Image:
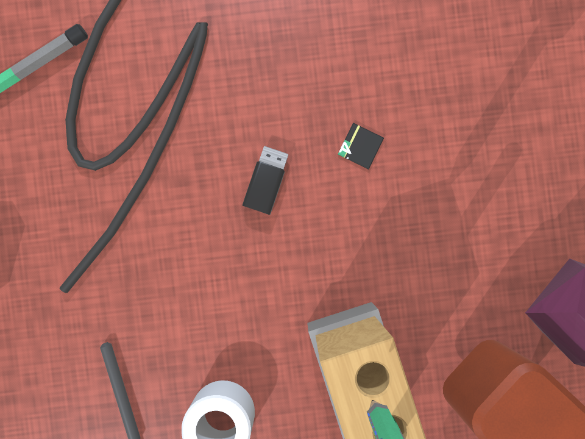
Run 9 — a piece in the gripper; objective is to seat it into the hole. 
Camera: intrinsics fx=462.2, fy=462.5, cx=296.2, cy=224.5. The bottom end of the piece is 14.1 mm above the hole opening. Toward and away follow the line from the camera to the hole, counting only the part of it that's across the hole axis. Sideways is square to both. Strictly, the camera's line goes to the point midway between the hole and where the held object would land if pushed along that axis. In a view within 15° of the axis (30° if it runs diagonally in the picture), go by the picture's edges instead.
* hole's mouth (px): (373, 379)
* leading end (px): (372, 401)
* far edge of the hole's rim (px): (380, 394)
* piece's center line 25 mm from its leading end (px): (385, 430)
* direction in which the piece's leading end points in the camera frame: [0.00, 0.00, 1.00]
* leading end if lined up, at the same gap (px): (379, 391)
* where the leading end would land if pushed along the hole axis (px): (367, 388)

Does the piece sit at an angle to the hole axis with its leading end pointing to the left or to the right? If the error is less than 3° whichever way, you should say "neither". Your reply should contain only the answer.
neither

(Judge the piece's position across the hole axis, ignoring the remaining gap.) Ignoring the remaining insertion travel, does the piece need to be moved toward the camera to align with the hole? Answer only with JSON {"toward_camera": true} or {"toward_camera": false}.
{"toward_camera": true}

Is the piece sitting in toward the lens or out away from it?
out
